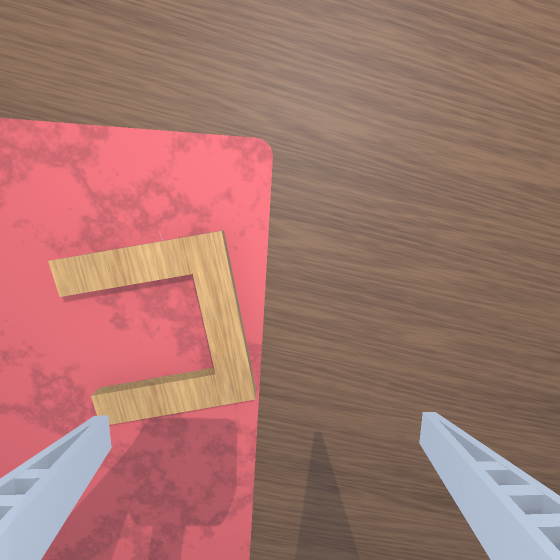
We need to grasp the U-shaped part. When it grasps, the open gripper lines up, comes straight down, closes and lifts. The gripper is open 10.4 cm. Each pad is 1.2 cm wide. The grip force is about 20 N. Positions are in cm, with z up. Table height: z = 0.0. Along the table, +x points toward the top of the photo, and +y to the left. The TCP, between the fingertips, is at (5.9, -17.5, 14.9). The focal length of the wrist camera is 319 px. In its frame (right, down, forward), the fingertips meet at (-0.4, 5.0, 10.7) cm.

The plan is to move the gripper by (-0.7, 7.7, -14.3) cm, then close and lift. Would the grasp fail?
Yes.

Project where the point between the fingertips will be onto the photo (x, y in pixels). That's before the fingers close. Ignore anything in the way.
(168, 318)

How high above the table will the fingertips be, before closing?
0.7 cm

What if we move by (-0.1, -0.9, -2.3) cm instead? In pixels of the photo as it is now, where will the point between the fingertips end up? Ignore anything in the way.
(290, 393)

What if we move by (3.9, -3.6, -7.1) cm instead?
(335, 276)

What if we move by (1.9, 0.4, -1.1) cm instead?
(257, 362)

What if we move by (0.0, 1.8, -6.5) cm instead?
(235, 351)

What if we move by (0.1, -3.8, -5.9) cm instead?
(342, 352)

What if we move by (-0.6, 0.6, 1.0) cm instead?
(249, 470)

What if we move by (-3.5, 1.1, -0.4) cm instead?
(238, 510)

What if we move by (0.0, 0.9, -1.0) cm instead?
(244, 413)
